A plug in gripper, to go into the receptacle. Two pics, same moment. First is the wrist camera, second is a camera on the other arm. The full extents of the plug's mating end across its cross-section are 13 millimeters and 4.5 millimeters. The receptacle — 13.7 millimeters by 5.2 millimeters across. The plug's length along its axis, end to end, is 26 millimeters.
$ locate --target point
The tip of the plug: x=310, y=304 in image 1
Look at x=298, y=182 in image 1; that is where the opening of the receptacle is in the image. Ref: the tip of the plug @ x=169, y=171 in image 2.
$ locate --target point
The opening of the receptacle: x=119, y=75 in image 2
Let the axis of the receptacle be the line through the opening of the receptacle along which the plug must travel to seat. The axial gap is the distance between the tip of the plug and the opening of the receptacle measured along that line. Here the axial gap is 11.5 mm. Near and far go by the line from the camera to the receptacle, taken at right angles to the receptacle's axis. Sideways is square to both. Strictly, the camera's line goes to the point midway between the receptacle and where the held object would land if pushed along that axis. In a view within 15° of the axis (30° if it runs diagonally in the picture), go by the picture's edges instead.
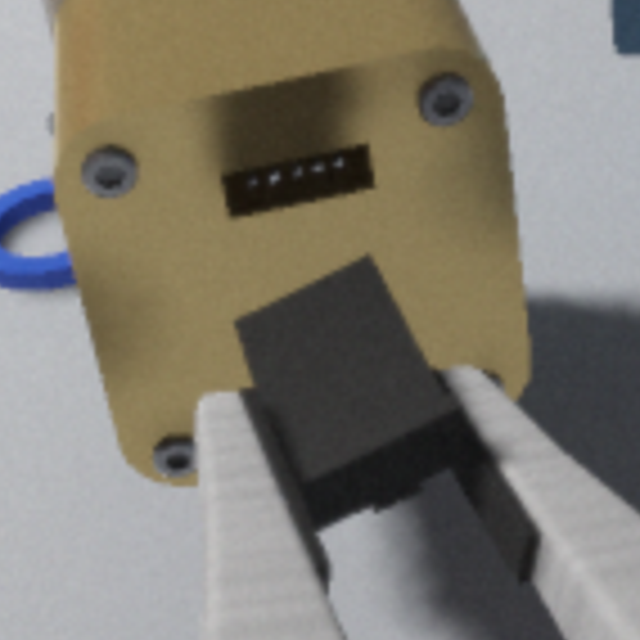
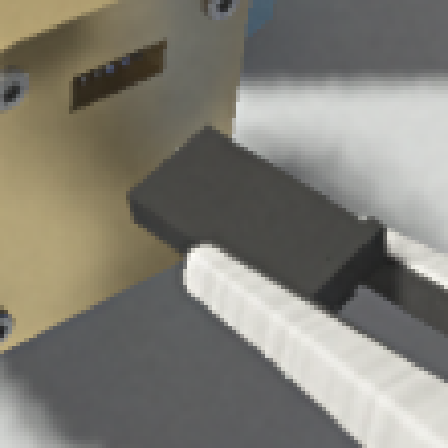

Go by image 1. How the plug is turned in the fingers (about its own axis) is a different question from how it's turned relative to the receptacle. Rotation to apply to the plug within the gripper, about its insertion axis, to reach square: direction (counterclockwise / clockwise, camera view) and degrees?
clockwise, 27.8°

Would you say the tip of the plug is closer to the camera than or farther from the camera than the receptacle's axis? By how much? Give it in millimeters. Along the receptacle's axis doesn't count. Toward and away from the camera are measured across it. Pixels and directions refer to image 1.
5 mm farther

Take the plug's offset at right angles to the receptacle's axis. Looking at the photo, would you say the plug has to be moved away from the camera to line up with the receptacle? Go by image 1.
No

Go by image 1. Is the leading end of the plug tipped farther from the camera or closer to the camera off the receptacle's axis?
Farther

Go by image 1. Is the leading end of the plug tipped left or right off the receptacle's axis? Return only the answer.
Left

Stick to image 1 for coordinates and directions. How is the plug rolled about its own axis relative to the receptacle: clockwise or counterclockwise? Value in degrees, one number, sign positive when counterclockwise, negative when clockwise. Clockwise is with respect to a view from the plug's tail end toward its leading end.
14.1

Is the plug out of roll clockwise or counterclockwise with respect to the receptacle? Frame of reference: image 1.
Counterclockwise
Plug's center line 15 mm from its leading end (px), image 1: x=349, y=395
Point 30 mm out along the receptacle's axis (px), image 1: x=345, y=391
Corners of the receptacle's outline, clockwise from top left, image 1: x=219, y=174, x=368, y=142, x=375, y=188, x=228, y=219
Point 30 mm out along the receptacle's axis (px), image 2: x=289, y=229
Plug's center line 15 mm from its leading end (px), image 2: x=266, y=234
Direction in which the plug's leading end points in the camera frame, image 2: [-0.69, -0.30, 0.66]
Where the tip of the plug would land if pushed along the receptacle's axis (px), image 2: x=108, y=114
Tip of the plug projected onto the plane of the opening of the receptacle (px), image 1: x=295, y=230
